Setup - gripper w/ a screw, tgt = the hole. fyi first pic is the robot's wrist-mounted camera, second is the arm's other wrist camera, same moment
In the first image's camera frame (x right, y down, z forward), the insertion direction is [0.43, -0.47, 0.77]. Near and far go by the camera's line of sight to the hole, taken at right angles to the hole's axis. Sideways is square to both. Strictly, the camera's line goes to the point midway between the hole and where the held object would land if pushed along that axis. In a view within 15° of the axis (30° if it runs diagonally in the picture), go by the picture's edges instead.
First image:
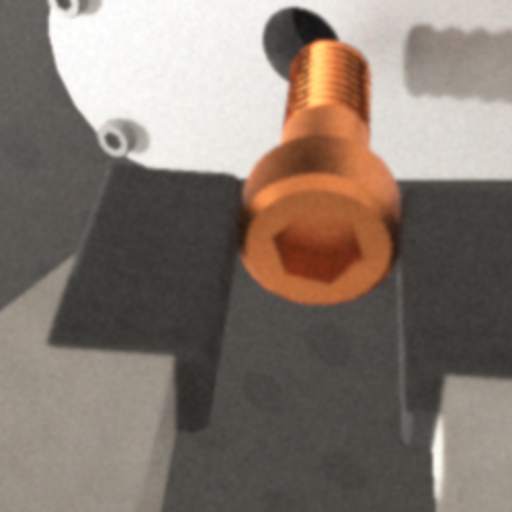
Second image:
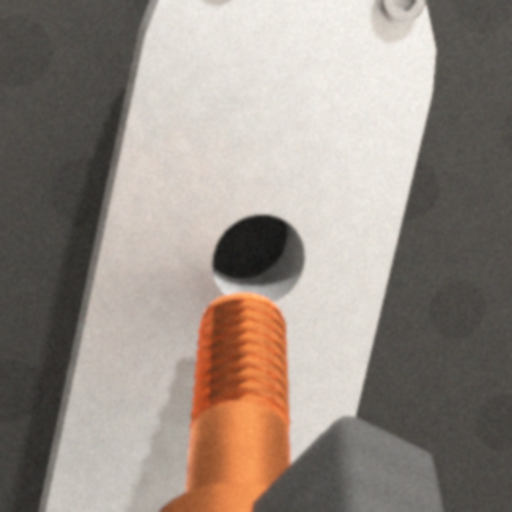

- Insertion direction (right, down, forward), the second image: [-0.21, -0.13, 0.97]
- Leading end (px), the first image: (330, 75)
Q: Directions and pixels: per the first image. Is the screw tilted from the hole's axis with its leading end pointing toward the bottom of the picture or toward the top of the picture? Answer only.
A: Up
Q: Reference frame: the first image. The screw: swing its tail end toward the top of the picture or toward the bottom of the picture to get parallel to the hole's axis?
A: Up
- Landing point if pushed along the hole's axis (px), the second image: (234, 306)
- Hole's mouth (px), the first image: (302, 48)
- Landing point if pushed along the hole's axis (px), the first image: (347, 58)
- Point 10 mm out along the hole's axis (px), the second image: (284, 302)
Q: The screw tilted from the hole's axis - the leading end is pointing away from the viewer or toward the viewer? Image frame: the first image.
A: Away
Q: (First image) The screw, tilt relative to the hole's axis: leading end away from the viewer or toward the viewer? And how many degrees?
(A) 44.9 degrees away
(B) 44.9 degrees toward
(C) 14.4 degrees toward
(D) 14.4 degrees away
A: D
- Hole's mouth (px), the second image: (259, 260)
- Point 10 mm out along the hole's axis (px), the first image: (254, 92)
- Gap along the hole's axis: 4 mm
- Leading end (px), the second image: (242, 323)
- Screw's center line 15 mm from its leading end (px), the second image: (239, 470)
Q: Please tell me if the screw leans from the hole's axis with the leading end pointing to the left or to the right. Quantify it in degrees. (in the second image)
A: Right, 19.3 degrees
